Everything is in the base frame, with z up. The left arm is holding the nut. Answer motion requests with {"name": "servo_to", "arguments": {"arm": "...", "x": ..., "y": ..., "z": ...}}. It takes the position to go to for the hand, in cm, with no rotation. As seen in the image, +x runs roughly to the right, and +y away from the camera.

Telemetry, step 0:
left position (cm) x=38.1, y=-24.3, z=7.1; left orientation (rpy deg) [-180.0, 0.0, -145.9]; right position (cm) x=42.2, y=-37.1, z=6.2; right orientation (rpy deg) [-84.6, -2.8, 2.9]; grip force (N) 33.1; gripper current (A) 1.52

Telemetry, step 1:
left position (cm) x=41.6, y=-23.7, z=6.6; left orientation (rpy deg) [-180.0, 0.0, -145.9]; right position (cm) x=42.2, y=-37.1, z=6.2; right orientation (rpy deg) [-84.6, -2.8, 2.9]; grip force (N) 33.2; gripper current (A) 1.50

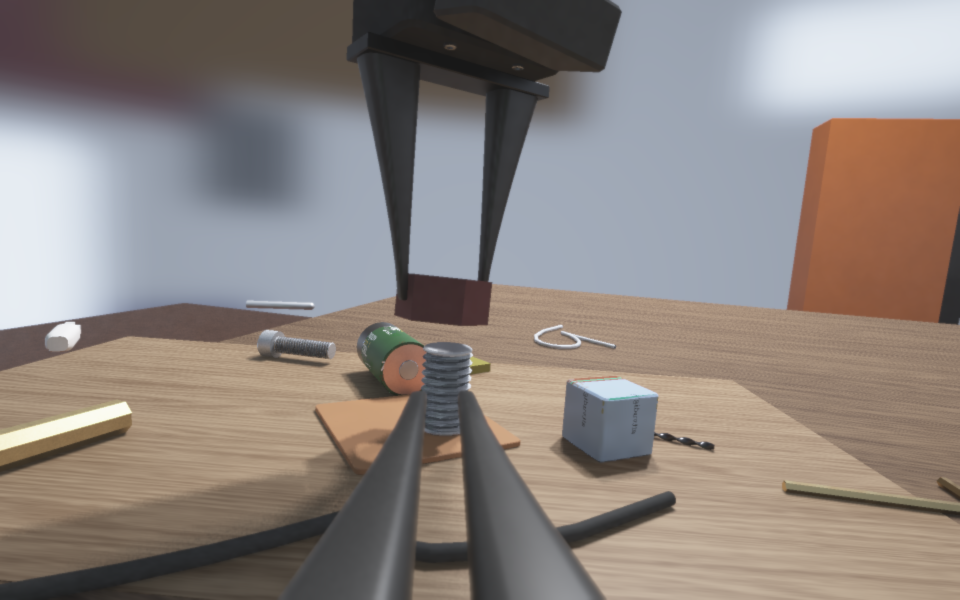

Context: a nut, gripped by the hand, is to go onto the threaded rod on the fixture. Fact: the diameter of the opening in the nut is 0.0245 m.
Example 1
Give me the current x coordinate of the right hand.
42.2
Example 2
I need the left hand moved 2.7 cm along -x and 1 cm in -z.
{"name": "servo_to", "arguments": {"arm": "left", "x": 38.9, "y": -23.7, "z": 5.6}}
